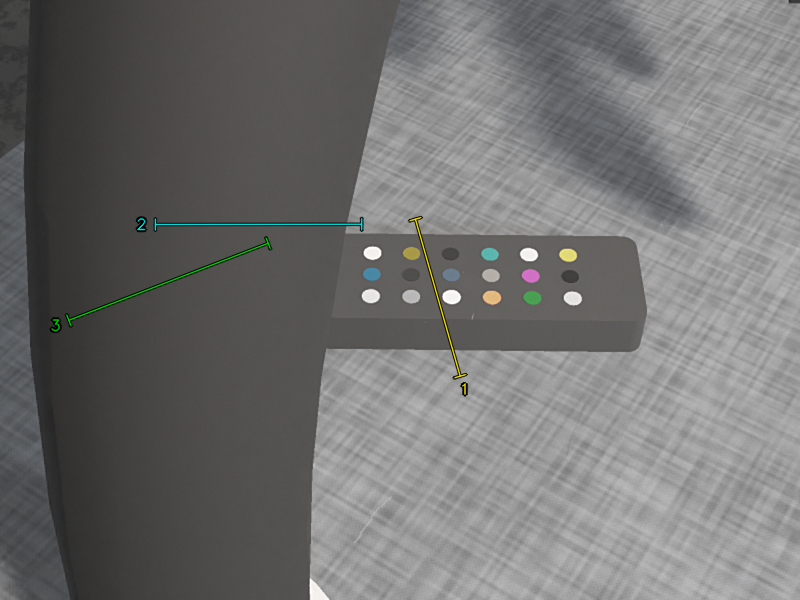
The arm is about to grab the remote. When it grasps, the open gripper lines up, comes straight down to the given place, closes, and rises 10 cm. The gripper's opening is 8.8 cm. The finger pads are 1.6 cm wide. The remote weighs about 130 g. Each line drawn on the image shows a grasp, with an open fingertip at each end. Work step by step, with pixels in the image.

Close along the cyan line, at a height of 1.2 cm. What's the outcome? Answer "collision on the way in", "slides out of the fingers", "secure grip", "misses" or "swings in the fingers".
Open fingertips: (155, 224) and (361, 224)
Way in: clear.
Between the pads: nothing. They close 0.4 cm to the side of it.
Answer: misses
